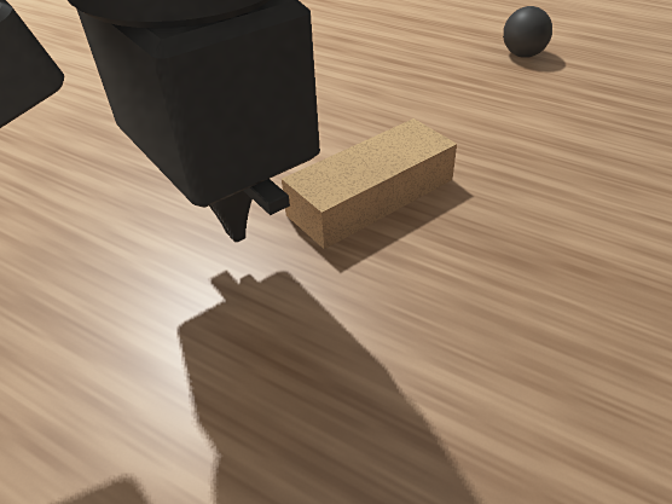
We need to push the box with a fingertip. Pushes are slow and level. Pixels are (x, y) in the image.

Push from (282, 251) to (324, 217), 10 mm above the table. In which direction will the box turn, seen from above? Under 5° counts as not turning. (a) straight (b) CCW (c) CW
a

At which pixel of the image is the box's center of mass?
(372, 179)
